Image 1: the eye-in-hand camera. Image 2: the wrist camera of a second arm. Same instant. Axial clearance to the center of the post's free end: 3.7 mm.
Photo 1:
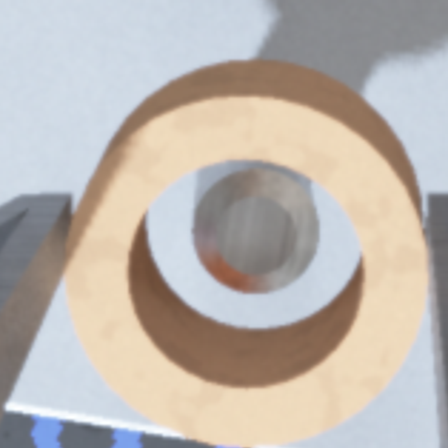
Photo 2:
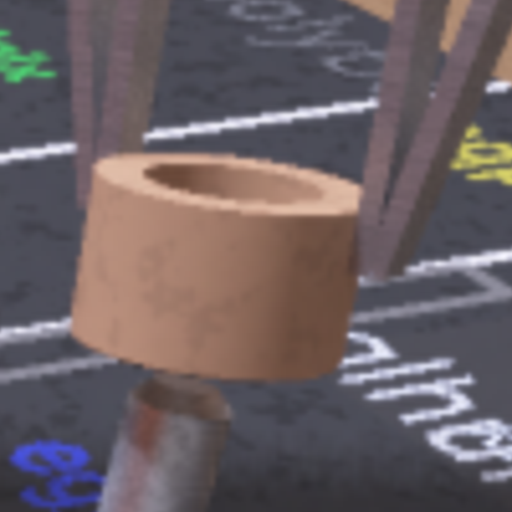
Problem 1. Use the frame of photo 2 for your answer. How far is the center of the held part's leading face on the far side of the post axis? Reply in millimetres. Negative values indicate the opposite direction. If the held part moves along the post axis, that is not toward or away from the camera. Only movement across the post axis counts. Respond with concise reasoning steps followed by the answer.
Leading end at (204, 345), post at (186, 383)
Gap along the axis ≈ 3.7 mm
Pushed straight on, it lands at (195, 382)
Its miss has a component of 3.3 px further from the camera
Scale that way ≈ 2.17 px/mm
Offset = 3.3 / 2.17 = 1.5 mm
Final answer: 1.5
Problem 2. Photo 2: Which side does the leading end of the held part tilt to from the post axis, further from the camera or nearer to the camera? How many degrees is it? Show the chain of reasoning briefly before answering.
If it were straight, the held part would be seen about 79° from end-on
It's seen about 77° from end-on
Its back end leans 79 - 77 = 2° nearer to the camera, so its leading end points further from the camera
Final answer: 2° further
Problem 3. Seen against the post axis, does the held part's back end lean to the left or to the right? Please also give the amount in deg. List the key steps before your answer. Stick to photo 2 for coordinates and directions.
Leading end at (204, 345)
10 mm back along its center line: (222, 243)
If it were straight, that would be at (232, 244)
The difference has a component of 9.3 px to the left
At about 10.36 px/mm, that's 9.3 / 10.36 = 0.9 mm
Its back end leans asin(0.9 / 10) = 5° that way, so its leading end points to the right
Final answer: 5° left
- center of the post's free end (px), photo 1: (256, 236)
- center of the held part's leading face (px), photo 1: (256, 223)
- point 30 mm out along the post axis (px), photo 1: (262, 313)
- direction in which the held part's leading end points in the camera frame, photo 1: [0.00, -0.23, 0.97]
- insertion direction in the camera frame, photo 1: [-0.06, -0.16, 0.98]
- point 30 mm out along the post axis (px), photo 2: (269, 73)
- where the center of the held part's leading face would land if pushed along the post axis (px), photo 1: (255, 215)
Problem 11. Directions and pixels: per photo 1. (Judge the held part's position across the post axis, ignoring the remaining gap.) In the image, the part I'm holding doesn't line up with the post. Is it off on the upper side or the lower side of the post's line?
upper
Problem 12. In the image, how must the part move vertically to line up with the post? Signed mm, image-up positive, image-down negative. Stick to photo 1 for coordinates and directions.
-1.7 mm
